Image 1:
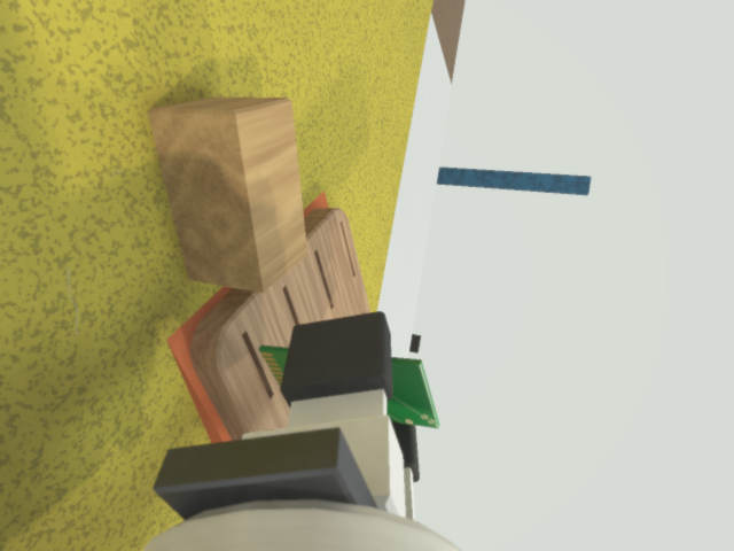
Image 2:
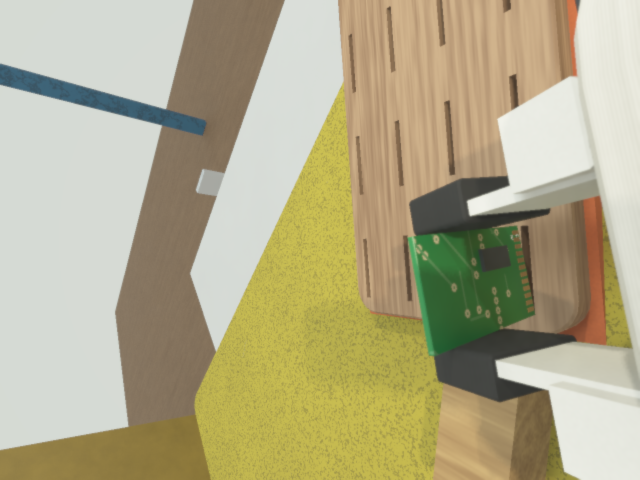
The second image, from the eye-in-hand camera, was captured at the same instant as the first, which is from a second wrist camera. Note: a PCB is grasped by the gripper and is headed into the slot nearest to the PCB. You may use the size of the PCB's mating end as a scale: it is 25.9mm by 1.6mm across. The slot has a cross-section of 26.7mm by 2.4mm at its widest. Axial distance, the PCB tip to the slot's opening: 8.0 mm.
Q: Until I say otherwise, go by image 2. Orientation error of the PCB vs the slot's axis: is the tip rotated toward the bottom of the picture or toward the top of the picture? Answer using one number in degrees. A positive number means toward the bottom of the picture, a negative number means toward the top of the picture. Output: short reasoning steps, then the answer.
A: Tip at (523,269)
30 mm back along its center line: (464,284)
If it were straight, that would be at (464,281)
The difference has a component of 3.5 px toward the bottom of the picture
At about 4.19 px/mm, that's 3.5 / 4.19 = 0.8 mm
Its rear end leans asin(0.8 / 30) = 2° that way, so its tip points toward the top of the picture
Answer: -2
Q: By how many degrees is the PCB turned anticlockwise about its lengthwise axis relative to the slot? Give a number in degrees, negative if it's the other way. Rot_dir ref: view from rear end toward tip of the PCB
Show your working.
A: Across its tip, its midline runs from (514,225) to (532,314)
Matched to the slot, that would run from (519,225) to (527,314)
So it's rolled about 6° anticlockwise
Answer: 6
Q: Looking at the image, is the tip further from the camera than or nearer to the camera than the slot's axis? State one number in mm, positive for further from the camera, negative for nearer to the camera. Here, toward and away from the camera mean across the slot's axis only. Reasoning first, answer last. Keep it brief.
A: Image 2: tip at (523,269), slot at (527,268)
Image 1: tip at (276,377), slot at (258,366)
Let g be the gap along the axis, d the offset away from image 2's camera, and s the offset downward in image 2
s ≈ 0.1 mm
In image 2 it looks 1.0 mm out along the axis: 0.43 g + 0.9 d = 1.0
In image 1 it looks 5.6 mm out along the axis: 0.81 g + 0.3 d - 0.51 s = 5.6
Solving: g = 8.0 mm, d = -2.7 mm
Answer: -2.7
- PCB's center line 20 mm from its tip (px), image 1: (336,384)
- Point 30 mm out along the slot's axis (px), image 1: (346,378)
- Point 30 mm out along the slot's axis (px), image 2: (472,279)
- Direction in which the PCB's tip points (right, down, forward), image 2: [0.79, -0.07, 0.60]
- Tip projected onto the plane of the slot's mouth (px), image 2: (536,267)
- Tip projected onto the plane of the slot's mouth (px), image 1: (254,373)
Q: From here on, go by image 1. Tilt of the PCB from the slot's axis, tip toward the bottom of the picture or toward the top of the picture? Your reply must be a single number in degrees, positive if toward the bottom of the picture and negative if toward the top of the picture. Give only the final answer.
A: 1
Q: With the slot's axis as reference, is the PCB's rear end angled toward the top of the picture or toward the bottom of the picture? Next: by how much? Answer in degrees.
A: 1 degree up
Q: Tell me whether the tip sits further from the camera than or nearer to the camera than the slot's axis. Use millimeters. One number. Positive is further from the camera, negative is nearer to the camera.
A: -1.4
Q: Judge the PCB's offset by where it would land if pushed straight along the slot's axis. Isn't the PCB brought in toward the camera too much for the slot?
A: Yes
